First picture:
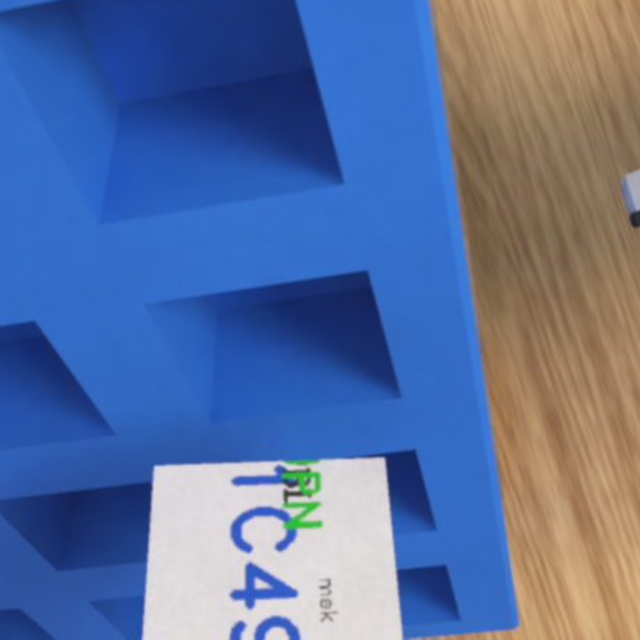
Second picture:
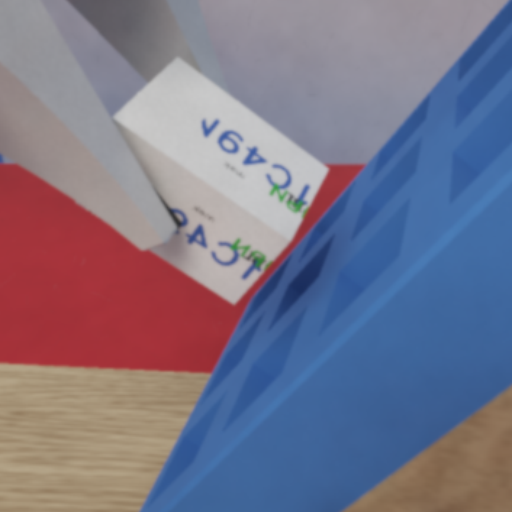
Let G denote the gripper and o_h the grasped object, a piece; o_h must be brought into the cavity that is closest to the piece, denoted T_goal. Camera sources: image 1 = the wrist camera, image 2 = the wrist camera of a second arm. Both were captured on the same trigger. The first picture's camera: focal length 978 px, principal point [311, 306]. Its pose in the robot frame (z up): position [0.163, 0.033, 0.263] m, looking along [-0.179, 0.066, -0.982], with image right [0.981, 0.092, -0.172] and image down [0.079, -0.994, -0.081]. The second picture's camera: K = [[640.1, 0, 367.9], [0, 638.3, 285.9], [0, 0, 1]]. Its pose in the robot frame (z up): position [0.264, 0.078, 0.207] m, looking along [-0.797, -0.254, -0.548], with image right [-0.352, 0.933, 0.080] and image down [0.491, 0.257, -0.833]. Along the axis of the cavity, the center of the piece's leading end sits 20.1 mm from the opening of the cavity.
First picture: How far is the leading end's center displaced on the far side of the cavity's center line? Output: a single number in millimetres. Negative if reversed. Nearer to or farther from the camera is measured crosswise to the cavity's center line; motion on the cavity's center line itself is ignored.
11
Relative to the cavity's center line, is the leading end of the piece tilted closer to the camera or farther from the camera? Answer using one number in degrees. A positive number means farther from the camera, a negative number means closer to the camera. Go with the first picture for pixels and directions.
-1
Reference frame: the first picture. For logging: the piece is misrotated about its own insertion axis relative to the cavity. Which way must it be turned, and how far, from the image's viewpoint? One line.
counterclockwise 12 degrees
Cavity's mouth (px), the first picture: [281, 354]
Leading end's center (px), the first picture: [273, 514]
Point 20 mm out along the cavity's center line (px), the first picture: [279, 475]
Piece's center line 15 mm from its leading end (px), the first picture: [275, 618]
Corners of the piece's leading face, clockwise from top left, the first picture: [154, 465], [384, 457], [373, 554], [179, 561]
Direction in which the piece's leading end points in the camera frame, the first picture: [-0.04, -0.78, 0.62]
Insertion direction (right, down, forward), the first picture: [-0.01, -0.78, 0.63]
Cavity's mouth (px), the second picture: [366, 264]
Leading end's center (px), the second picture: [281, 236]
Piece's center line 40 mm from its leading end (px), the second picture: [142, 140]
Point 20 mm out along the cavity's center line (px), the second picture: [301, 215]
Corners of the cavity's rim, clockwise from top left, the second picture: [411, 196], [399, 255], [317, 337], [340, 271]
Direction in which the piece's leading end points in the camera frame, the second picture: [0.79, 0.55, 0.26]
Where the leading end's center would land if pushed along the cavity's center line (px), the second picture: [344, 282]
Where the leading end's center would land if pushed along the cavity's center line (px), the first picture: [275, 395]
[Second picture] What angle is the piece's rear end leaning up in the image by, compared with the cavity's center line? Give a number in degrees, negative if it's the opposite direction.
-2
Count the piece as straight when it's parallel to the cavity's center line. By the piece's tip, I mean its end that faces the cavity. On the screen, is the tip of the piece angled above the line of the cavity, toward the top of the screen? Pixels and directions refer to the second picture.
Yes
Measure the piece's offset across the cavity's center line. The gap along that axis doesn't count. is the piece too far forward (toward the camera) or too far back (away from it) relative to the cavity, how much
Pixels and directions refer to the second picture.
too far back, 8 mm
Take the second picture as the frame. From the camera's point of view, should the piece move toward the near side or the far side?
Toward the near side.
